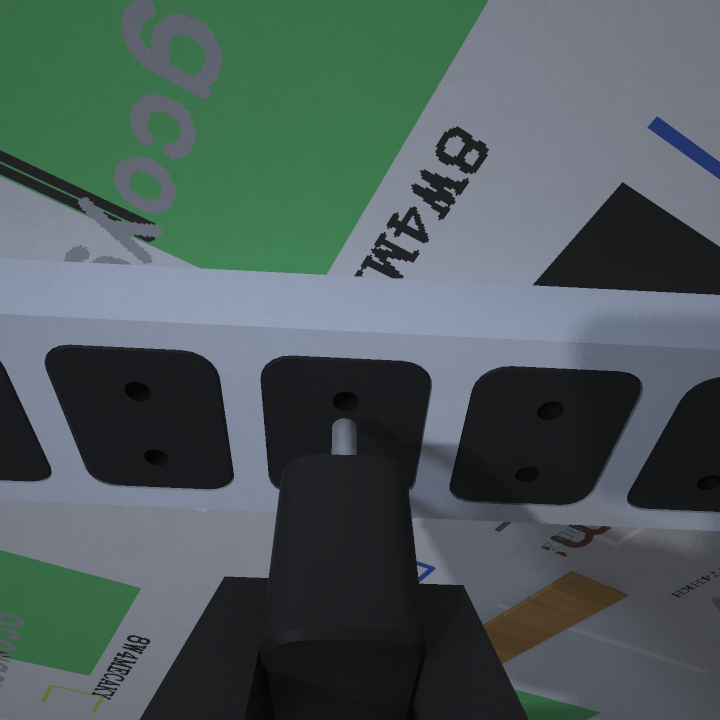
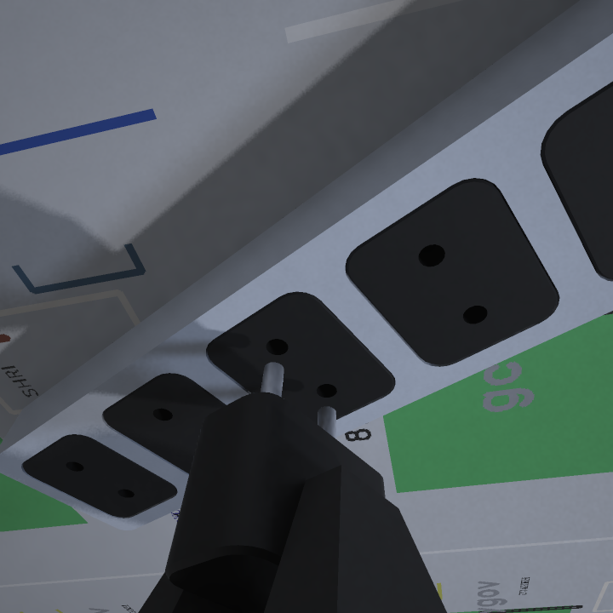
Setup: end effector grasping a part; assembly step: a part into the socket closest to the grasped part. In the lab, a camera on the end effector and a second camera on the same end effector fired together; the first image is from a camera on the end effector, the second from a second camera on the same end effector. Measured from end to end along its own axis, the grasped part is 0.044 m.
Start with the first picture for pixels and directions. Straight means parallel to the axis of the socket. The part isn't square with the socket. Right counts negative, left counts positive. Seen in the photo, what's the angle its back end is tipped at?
-2°
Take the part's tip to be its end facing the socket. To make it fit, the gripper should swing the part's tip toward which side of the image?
Right
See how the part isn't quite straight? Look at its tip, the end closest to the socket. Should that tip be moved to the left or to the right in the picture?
Right
